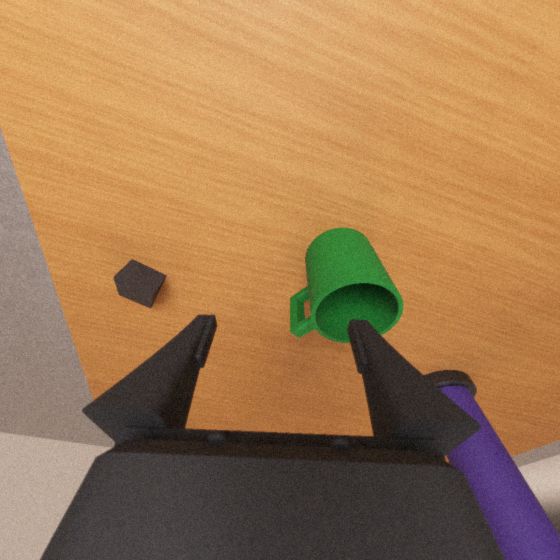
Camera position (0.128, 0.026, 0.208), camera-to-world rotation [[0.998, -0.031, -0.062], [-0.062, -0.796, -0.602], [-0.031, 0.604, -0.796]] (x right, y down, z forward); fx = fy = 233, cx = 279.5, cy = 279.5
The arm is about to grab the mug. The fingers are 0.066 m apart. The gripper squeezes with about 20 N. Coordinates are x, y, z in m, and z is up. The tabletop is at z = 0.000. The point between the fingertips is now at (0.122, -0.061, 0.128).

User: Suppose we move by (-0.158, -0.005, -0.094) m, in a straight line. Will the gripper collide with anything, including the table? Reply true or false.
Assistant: false
